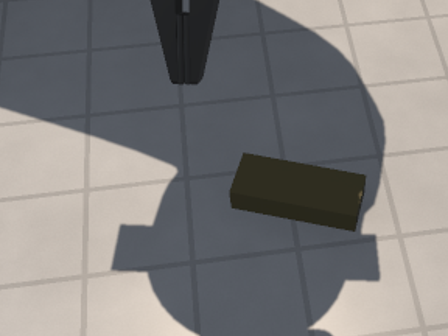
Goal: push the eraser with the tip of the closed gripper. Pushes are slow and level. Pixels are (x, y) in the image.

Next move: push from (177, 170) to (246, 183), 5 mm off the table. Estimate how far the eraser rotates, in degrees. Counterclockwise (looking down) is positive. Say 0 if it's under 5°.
0

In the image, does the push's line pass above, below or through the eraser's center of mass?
Through it

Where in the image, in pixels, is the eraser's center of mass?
(298, 191)

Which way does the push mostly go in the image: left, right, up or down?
right
